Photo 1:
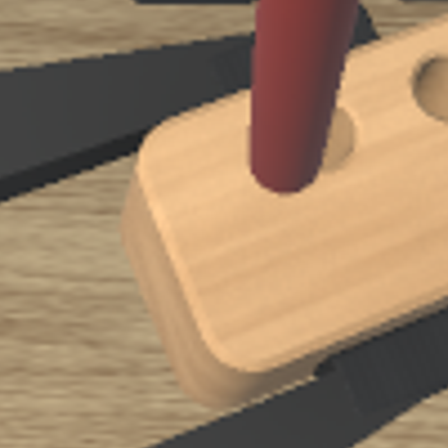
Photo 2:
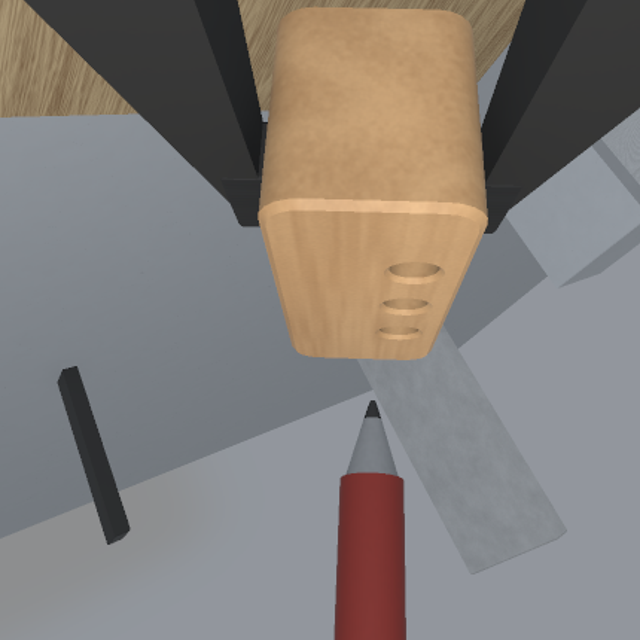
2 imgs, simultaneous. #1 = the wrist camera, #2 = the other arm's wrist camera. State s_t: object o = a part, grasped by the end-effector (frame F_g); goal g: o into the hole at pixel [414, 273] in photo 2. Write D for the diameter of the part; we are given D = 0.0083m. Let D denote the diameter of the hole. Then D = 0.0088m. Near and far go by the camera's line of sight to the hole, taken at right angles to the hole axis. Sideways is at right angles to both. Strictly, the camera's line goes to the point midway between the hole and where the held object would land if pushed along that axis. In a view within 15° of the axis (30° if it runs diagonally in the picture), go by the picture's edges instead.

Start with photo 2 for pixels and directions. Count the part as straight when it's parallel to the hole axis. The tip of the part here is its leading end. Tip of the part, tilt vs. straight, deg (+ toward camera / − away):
-7°

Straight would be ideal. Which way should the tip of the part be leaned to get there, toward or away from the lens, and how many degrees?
Toward the lens, 7°

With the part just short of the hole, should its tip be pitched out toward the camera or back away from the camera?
Out toward the camera

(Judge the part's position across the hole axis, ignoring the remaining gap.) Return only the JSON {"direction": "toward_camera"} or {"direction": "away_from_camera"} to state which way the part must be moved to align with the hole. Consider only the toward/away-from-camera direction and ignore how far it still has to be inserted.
{"direction": "away_from_camera"}

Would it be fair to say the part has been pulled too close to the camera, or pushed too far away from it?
pulled

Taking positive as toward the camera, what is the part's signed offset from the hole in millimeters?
+13.4 mm

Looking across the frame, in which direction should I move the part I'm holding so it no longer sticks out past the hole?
To the right.

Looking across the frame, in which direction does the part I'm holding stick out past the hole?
To the left.
